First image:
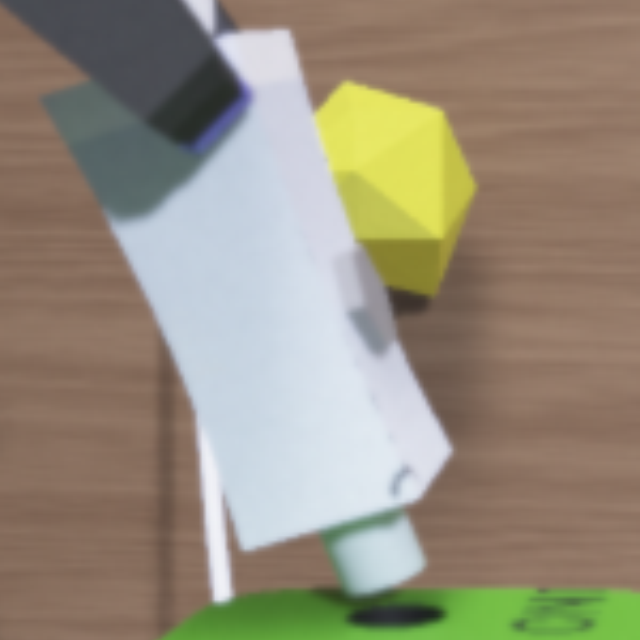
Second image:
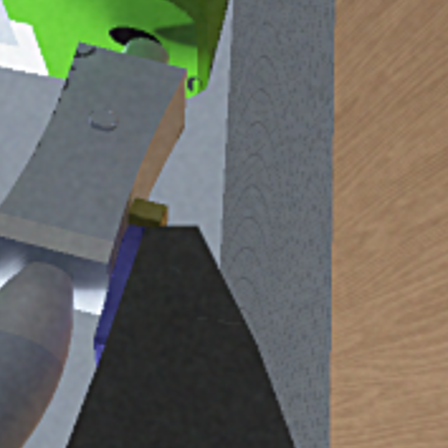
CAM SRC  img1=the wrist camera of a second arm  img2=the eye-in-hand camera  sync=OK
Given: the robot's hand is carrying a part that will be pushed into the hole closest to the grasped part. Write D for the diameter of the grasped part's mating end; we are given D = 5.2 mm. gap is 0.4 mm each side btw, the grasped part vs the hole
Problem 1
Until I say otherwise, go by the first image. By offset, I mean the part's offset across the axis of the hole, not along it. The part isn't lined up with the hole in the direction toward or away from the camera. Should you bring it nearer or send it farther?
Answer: Nearer
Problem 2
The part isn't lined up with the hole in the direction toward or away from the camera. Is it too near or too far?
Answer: Too far
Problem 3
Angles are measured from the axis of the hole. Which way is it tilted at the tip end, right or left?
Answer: right
